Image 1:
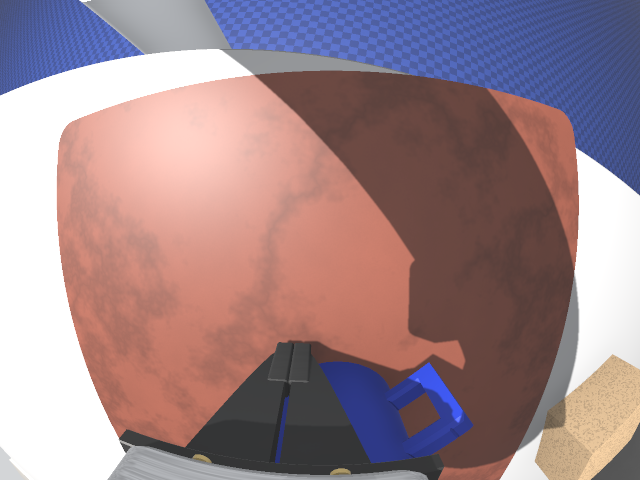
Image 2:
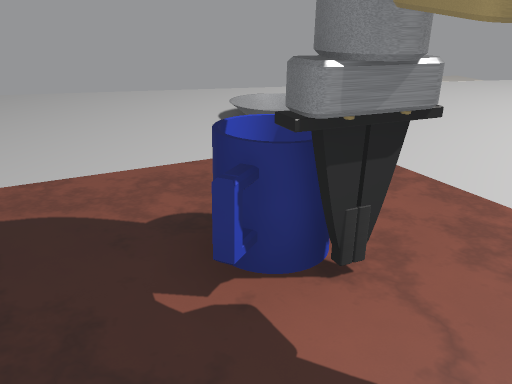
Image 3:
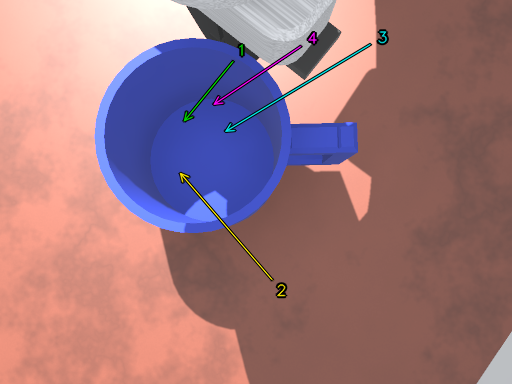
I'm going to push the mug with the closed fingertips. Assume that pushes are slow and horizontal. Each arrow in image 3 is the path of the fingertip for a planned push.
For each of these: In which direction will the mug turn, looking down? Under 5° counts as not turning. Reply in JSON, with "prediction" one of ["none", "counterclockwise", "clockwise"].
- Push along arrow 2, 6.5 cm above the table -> {"prediction": "clockwise"}
